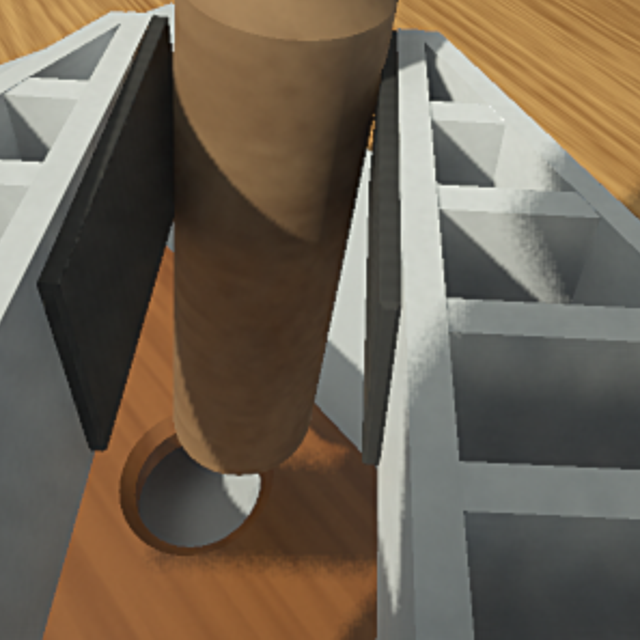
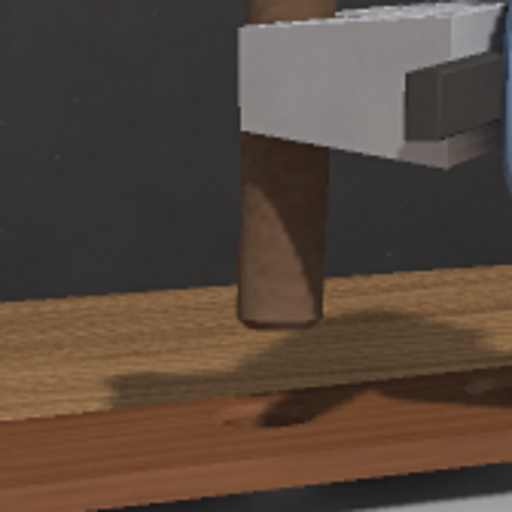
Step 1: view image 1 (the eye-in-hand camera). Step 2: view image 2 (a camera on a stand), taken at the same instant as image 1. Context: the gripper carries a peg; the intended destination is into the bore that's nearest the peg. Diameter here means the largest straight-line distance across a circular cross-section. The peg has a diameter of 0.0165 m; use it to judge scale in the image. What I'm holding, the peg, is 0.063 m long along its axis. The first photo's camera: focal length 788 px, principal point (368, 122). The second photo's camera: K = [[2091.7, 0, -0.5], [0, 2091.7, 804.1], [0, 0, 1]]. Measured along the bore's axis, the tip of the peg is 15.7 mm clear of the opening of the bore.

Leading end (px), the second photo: (279, 327)
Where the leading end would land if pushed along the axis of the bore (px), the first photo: (247, 480)
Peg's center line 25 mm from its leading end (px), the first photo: (256, 288)
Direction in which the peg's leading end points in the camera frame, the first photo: [-0.16, 0.76, 0.63]
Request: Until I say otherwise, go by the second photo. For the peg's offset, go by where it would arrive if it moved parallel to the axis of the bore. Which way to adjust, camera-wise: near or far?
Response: Near.
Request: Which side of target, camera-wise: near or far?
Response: Far.
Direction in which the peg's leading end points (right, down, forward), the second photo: [0.01, 0.95, 0.33]
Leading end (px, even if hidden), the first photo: (242, 417)
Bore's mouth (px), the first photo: (197, 476)
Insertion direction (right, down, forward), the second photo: [0.06, 0.91, 0.40]
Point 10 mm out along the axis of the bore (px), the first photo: (191, 437)
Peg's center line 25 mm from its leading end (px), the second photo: (283, 192)
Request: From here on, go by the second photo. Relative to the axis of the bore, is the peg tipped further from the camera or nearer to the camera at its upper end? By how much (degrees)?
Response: 5.0 degrees further
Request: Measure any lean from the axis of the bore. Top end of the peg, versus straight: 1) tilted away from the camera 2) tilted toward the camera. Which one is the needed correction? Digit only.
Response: 2
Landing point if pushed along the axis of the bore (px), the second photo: (279, 408)
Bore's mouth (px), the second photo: (263, 415)
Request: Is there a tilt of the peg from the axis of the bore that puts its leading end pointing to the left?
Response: Yes
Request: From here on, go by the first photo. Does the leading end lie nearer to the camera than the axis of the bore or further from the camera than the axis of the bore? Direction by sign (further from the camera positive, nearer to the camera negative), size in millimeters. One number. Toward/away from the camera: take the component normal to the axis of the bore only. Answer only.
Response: -2.0
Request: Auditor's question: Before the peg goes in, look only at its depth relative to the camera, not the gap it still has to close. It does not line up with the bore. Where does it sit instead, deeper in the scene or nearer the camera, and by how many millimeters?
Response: Nearer the camera, 2.0 mm
